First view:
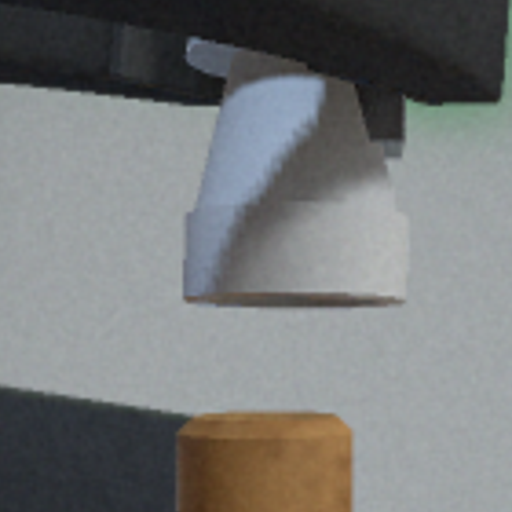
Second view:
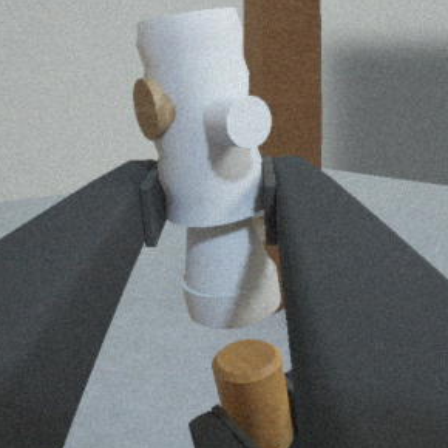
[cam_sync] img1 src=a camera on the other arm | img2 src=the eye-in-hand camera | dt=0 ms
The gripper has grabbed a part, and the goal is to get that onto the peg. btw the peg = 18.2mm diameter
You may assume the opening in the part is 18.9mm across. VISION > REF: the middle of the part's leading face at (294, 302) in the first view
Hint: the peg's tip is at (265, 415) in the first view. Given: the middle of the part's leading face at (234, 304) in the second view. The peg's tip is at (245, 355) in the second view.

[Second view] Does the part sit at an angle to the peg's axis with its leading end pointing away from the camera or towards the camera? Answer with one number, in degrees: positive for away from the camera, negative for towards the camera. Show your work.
Leading end at (234, 304)
50 mm back along its center line: (201, 114)
If it were straight, that would be at (203, 115)
The difference has a component of 1.3 px away from the camera
At about 0.73 px/mm, that's 1.3 / 0.73 = 1.8 mm
Its rear end leans asin(1.8 / 50) = 2° that way, so its leading end points towards the camera
Answer: -2
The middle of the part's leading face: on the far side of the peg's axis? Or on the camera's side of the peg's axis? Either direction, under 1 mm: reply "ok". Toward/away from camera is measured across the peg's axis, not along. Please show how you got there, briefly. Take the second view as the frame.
The second view: leading end at (234, 304), peg at (245, 355)
The first view: leading end at (294, 302), peg at (265, 415)
Let g be the gap along the axis, d the offset away from the second view's camera, and s the offset to the right in the second view
s ≈ -0.5 mm
In the second view it looks 13.7 mm out along the axis: 0.8 g + 0.6 d = 13.7
In the first view it looks 12.2 mm out along the axis: 1.0 g + 0.06 d - 0.03 s = 12.2
Solving: g = 11.8 mm, d = 7.2 mm
Answer: far side
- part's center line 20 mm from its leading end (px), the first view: (297, 121)
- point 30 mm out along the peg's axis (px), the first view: (265, 125)
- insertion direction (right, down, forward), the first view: [0.00, 1.00, 0.09]
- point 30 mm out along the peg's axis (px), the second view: (227, 254)
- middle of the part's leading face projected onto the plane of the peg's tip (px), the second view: (241, 340)
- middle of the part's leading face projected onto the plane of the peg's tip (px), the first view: (295, 411)
